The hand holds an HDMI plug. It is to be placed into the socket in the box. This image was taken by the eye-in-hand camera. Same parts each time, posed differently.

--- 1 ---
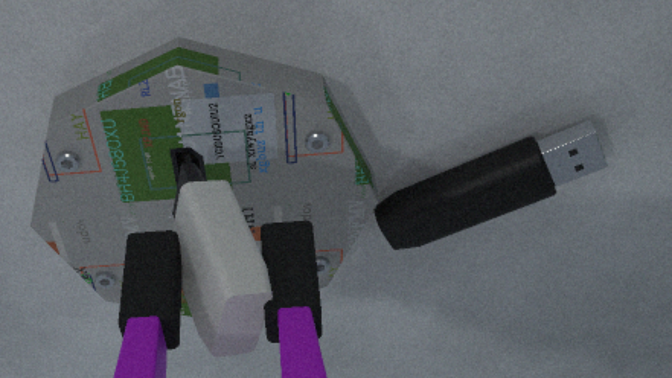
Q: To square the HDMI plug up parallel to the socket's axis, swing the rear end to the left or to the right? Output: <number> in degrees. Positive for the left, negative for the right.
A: +16.7
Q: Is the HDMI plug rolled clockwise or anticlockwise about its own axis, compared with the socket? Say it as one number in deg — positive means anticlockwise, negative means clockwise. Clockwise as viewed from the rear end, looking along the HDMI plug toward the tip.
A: -16.6
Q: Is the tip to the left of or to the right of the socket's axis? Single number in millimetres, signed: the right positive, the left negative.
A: -1
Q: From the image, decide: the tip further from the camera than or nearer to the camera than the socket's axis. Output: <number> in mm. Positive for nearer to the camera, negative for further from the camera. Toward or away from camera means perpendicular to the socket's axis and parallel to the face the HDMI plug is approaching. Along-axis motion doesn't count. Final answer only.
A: +4
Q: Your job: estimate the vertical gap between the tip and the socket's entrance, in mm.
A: 9

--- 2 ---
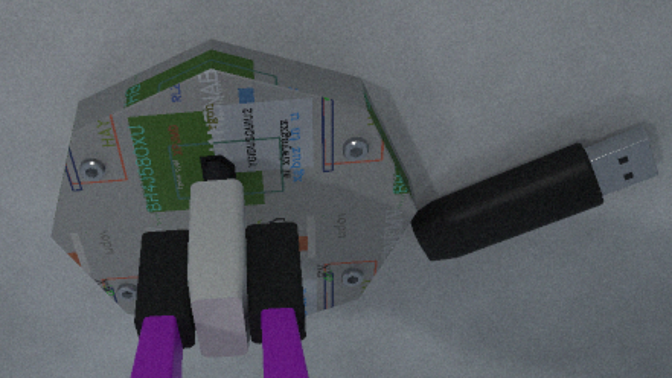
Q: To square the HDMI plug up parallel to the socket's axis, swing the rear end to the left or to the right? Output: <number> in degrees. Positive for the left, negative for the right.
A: 0.0
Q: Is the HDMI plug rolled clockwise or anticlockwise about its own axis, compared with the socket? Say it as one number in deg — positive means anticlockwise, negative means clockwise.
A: 0.0
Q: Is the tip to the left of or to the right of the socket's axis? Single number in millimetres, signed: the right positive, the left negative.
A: 0
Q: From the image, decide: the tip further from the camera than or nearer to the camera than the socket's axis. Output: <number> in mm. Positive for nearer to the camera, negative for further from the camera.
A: 0
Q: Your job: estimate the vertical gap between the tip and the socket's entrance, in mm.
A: 0

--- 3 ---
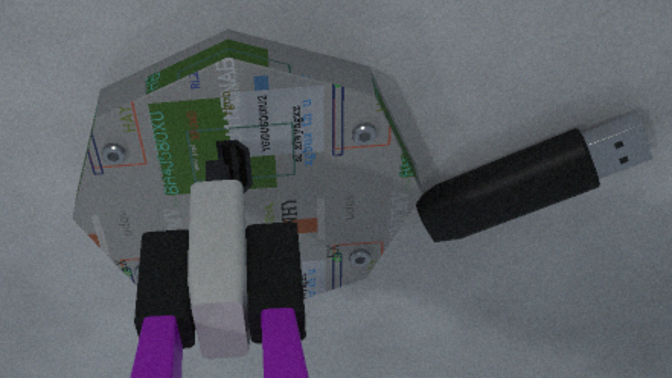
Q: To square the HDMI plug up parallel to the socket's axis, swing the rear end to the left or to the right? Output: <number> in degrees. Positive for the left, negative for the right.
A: +0.1
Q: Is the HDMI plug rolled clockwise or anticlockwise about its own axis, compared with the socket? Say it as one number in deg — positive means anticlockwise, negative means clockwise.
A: 0.0
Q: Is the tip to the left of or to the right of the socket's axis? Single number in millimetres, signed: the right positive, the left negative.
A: -3
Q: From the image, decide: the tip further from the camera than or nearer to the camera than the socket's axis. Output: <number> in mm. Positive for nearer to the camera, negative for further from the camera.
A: +4
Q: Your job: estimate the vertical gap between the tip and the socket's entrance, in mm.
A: 9

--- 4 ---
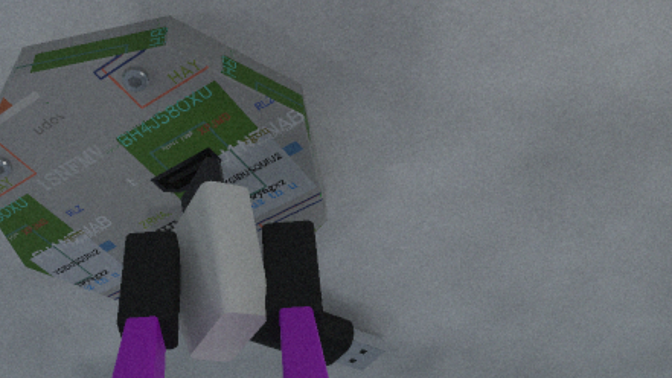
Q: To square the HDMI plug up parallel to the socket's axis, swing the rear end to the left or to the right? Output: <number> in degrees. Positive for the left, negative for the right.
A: +9.8
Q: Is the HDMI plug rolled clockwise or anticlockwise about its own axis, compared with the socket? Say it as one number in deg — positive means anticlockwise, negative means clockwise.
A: +29.4
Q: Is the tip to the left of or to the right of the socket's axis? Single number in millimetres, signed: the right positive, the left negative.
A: +3
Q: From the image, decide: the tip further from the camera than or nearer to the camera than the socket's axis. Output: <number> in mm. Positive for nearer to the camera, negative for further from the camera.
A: +5
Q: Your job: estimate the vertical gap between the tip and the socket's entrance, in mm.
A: 6

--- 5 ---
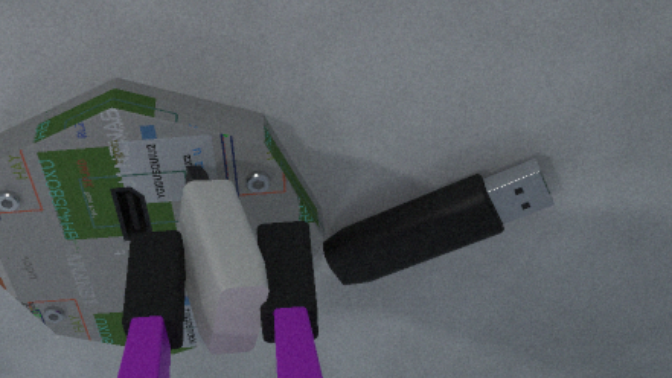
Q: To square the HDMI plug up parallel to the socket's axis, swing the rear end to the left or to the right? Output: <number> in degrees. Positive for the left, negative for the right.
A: +12.9
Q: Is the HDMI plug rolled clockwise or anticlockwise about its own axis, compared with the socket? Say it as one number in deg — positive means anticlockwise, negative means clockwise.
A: -14.6
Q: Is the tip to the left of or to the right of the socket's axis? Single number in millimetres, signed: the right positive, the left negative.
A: +13
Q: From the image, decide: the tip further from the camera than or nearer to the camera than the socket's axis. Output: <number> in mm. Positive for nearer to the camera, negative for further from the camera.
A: +9
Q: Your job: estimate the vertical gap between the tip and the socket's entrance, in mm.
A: 1

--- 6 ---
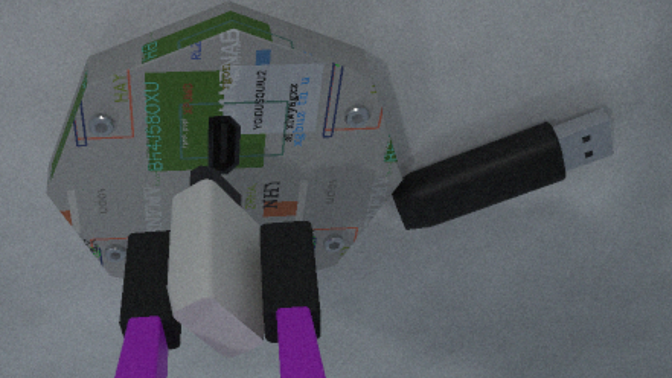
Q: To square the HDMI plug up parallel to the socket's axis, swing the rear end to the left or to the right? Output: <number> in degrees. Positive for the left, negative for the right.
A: -4.7
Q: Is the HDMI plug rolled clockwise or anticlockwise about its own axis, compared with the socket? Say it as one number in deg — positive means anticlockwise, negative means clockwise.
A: +38.6
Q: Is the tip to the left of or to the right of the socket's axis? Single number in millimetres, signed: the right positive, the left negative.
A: -2
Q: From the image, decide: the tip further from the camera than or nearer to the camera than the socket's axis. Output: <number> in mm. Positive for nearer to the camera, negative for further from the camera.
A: -2
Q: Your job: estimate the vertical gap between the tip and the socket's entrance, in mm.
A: 10

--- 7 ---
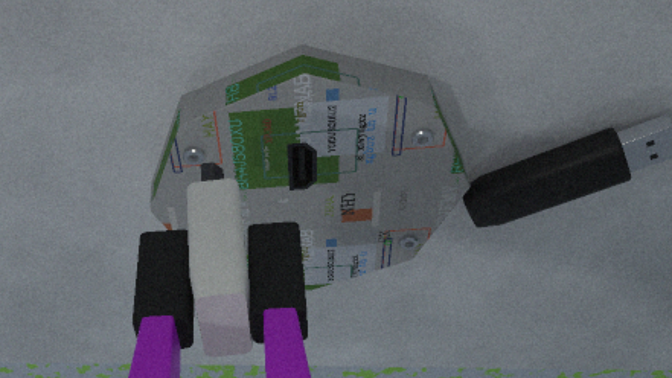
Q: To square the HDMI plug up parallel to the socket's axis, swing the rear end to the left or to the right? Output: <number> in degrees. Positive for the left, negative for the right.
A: +2.9
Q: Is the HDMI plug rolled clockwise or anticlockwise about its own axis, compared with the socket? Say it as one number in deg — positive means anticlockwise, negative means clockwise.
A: -0.3
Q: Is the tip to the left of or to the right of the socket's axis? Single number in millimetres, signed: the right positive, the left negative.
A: -20
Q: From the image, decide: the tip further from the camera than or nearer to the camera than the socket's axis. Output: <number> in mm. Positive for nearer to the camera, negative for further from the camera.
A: +19
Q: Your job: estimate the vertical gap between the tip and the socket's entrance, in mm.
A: 22
